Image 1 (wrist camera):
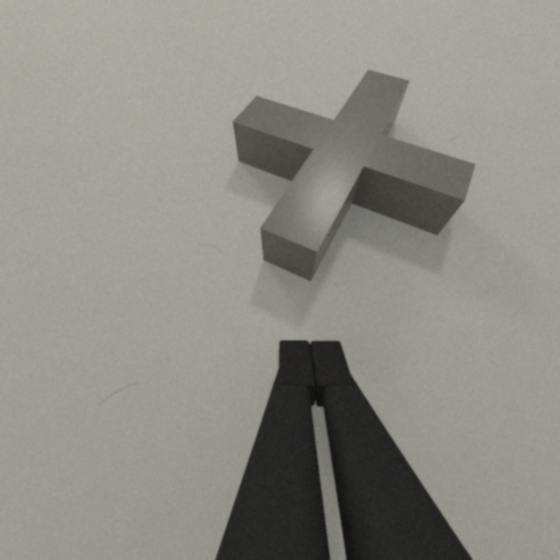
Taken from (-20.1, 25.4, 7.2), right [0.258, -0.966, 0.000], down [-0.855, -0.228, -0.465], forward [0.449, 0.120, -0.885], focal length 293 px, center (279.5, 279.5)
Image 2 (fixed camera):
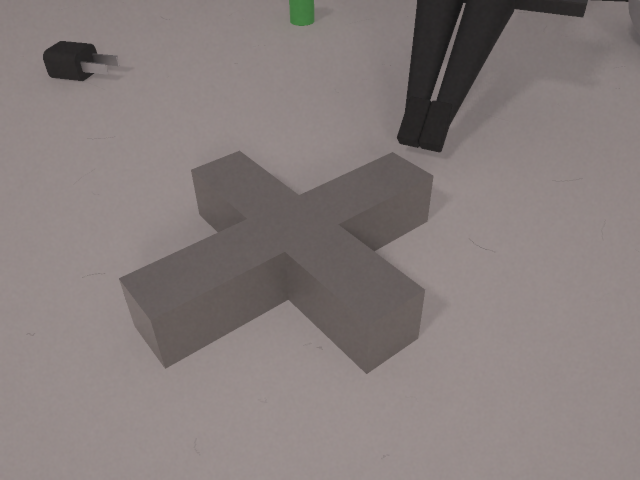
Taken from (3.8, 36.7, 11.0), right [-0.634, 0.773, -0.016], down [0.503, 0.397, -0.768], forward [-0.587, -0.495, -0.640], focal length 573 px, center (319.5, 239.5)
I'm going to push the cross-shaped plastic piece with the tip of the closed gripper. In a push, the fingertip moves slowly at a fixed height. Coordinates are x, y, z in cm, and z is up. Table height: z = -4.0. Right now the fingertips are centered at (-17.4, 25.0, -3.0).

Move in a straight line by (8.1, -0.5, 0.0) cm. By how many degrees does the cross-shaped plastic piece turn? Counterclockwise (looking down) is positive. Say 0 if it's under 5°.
0

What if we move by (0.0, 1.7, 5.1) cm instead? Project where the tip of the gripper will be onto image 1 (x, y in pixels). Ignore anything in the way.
(249, 264)
